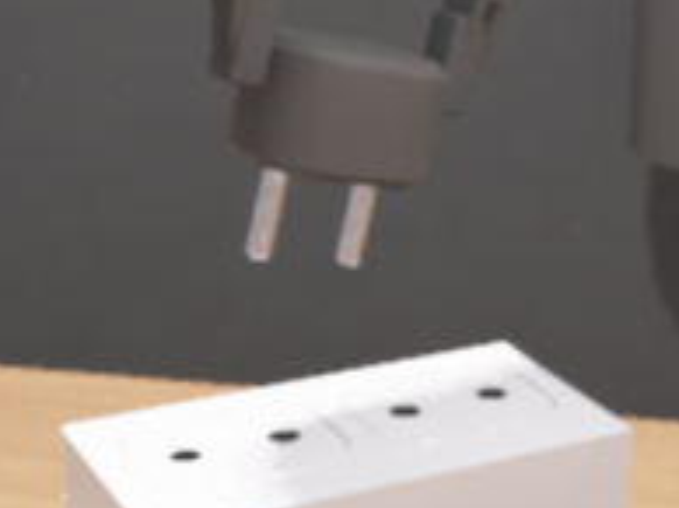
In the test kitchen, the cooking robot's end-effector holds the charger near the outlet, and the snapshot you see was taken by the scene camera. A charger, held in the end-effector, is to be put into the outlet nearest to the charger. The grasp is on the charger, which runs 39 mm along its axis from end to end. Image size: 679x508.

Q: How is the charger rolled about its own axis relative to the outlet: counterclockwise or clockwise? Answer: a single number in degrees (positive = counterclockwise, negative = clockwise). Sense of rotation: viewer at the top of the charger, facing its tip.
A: 8
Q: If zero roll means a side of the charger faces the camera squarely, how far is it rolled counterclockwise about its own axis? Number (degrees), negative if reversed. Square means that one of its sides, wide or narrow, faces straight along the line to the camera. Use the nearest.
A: 35
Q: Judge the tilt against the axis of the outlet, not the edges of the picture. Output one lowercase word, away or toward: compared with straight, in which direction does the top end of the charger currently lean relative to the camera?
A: away
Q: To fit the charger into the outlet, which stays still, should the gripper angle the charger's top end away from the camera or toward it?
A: Angle the top end 5 degrees toward the camera.
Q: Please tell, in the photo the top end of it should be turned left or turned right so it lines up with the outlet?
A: left
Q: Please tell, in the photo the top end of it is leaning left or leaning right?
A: right
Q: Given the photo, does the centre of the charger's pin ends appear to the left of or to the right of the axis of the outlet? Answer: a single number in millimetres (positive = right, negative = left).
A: 12.7
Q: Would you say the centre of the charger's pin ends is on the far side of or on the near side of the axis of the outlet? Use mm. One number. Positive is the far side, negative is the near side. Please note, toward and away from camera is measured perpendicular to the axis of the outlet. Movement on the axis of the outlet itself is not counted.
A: 0.4
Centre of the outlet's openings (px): [235, 445]
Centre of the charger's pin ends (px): [303, 259]
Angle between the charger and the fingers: 0°
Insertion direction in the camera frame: [-0.03, 0.95, 0.31]
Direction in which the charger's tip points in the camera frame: [-0.24, 0.95, 0.18]
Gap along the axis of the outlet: 35.4 mm
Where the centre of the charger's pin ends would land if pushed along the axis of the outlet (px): [305, 441]
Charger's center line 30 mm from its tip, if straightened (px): [300, 94]
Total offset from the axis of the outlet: 12.7 mm
